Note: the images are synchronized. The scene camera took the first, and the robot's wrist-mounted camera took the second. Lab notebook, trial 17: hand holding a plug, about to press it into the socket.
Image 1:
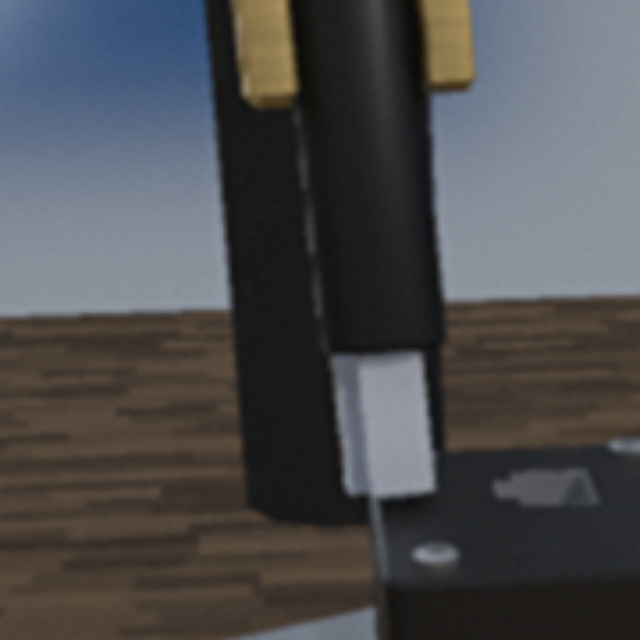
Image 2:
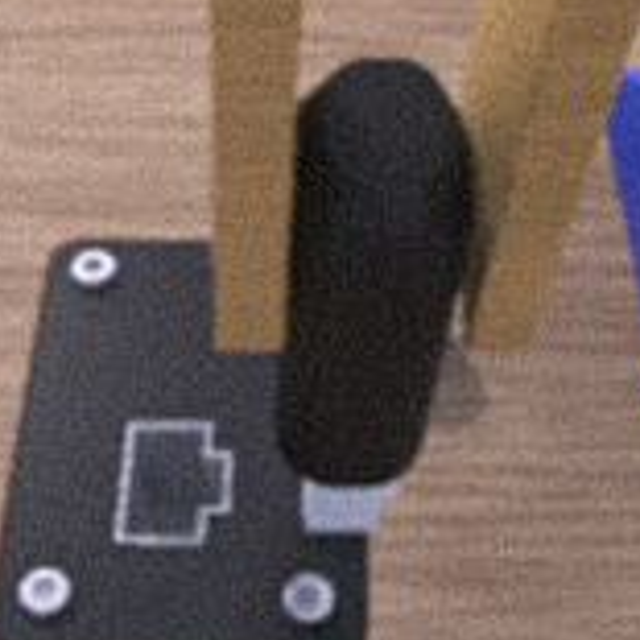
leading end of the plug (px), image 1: [399, 487]
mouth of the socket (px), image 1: [553, 487]
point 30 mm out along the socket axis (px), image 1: [546, 206]
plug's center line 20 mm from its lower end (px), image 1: [379, 298]
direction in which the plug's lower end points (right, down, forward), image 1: [0.07, 0.95, 0.32]
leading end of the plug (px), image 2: [337, 474]
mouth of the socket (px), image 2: [164, 481]
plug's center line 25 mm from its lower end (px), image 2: [354, 349]
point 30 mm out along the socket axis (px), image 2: [138, 291]
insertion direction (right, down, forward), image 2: [0.01, 0.66, 0.75]
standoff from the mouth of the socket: 0.9 mm
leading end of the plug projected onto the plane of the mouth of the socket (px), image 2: [337, 479]
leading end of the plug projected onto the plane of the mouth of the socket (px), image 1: [399, 496]
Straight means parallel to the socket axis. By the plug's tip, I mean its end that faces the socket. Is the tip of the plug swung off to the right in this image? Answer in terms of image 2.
No.
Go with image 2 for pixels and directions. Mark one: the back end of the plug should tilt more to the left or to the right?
left
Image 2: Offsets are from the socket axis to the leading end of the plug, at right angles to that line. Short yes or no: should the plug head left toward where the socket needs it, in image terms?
Yes
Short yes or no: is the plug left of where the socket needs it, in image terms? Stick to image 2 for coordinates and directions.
No
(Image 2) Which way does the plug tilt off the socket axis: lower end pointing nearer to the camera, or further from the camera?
further
